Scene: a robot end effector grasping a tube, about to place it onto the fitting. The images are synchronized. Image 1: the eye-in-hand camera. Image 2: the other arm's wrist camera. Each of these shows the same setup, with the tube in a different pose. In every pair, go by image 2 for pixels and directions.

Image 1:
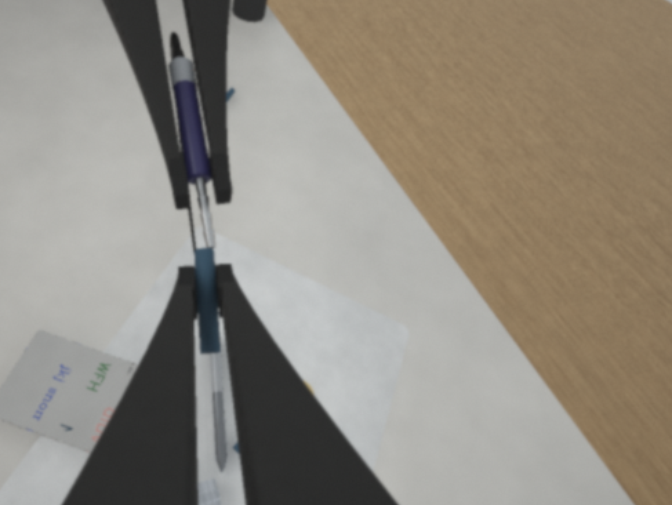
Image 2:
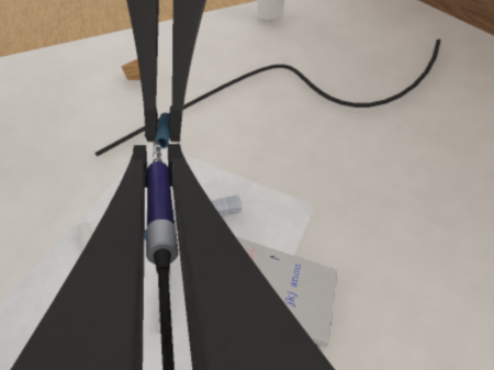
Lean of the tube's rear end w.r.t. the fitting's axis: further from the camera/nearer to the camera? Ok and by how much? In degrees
further, 1°

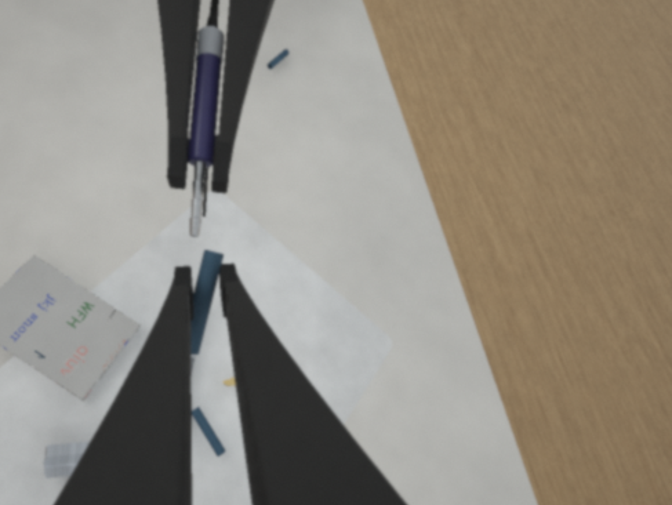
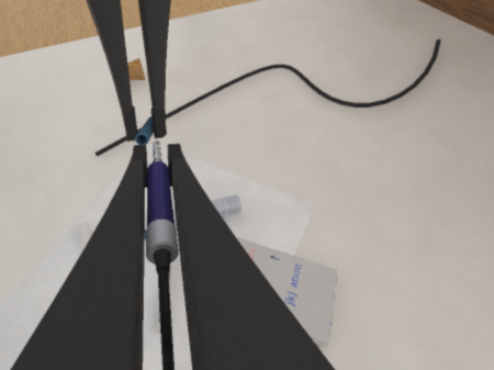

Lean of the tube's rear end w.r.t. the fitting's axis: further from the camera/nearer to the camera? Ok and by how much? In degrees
further, 7°

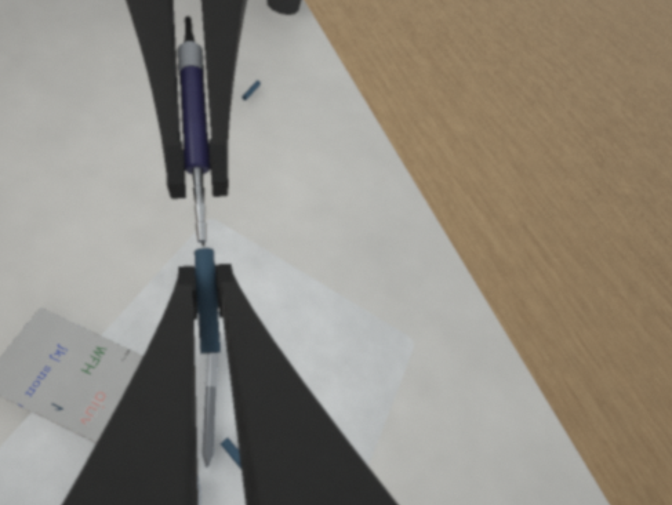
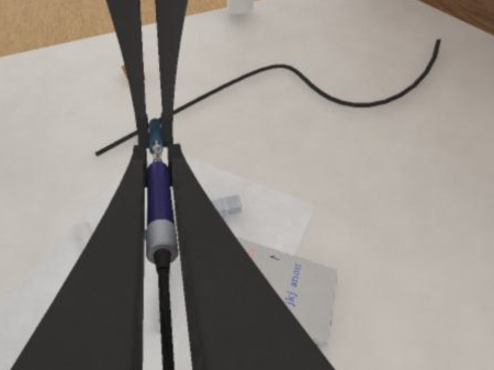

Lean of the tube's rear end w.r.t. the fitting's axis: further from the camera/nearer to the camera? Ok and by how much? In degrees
0°
